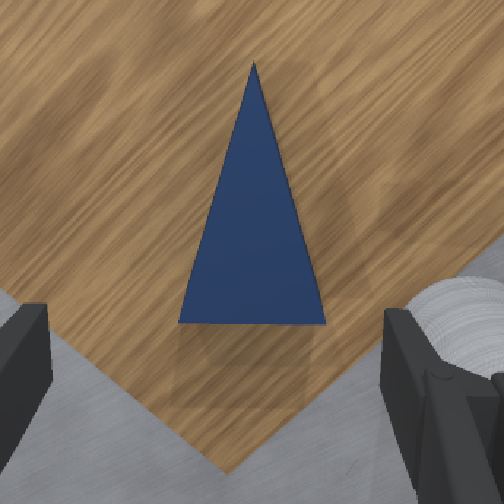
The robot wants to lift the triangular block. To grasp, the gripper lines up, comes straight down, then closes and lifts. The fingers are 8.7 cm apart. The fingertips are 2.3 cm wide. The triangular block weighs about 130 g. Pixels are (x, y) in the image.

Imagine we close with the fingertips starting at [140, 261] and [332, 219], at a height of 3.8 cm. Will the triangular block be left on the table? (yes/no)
yes
